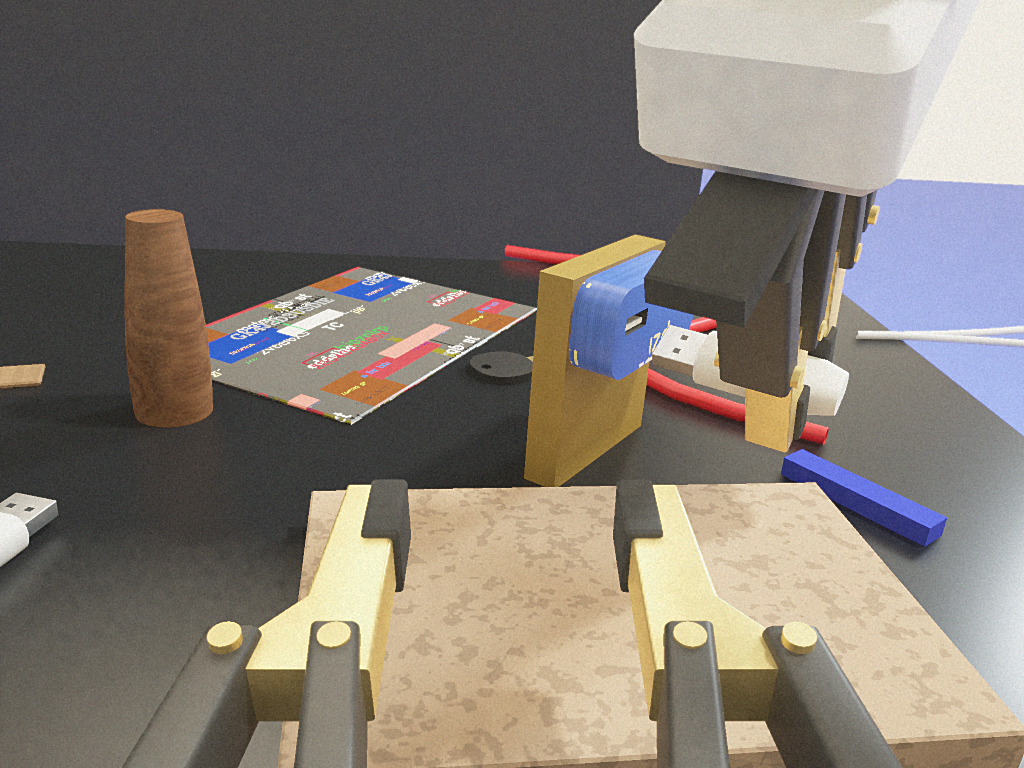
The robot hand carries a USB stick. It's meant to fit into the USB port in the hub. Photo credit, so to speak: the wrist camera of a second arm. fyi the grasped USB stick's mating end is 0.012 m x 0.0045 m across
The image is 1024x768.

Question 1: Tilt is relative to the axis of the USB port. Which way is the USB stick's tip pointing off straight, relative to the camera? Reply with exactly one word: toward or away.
toward

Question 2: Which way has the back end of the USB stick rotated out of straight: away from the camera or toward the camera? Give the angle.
Away from the camera, 4°

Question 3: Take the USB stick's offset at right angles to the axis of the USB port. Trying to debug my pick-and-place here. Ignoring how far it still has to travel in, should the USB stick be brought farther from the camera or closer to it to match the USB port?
Closer

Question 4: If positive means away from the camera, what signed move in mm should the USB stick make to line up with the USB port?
-1.7 mm

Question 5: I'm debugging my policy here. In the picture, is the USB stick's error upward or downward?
Downward

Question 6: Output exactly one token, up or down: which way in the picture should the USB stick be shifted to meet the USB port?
up
